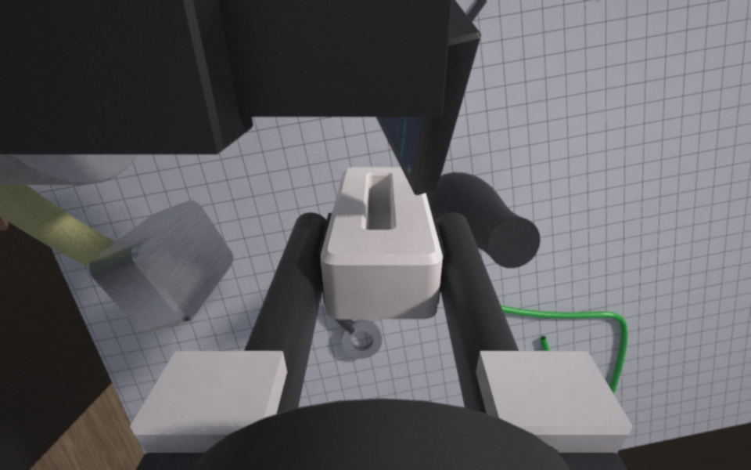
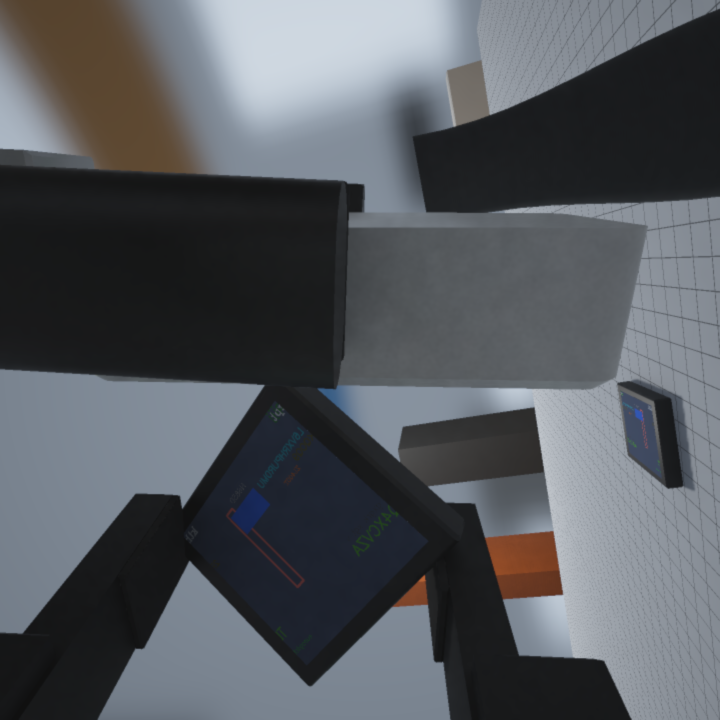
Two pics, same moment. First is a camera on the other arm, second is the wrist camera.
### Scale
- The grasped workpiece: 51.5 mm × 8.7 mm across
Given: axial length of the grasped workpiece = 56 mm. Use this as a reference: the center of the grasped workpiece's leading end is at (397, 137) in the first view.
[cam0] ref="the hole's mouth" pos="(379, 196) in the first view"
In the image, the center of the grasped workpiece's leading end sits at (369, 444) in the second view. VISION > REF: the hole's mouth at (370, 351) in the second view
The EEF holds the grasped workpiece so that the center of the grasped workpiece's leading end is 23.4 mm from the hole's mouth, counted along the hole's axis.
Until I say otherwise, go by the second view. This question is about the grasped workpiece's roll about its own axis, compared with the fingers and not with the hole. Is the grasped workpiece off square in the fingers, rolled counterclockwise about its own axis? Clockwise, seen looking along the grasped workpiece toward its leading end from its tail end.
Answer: yes
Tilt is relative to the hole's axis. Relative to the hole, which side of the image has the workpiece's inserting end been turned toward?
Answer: Right
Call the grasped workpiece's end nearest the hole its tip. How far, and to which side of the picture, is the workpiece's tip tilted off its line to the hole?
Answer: 34.3° to the right
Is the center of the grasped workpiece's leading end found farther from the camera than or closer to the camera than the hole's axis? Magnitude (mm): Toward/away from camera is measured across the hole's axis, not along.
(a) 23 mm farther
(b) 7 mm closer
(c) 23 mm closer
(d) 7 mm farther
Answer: d
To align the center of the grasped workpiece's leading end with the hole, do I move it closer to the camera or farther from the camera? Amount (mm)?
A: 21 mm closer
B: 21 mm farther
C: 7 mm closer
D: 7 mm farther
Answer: C
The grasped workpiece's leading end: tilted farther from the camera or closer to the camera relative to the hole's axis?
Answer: closer
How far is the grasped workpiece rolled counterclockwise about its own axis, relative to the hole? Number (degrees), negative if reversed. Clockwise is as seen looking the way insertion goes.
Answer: 21.5
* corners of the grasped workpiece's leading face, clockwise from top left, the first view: (364, 92), (382, 88), (435, 188), (416, 195)
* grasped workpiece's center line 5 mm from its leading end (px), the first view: (398, 127)
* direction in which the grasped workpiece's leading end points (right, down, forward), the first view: [-0.02, 0.45, 0.89]
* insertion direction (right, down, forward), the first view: [0.00, 0.87, 0.48]
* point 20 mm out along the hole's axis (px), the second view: (369, 447)
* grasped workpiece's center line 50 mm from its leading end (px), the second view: (255, 583)
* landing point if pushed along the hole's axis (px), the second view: (369, 340)
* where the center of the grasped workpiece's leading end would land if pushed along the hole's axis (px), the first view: (396, 196)
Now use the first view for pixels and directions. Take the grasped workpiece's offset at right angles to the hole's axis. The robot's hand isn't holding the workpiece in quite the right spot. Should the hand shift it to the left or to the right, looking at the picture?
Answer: It should shift it to the left.
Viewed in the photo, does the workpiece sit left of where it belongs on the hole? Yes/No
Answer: No
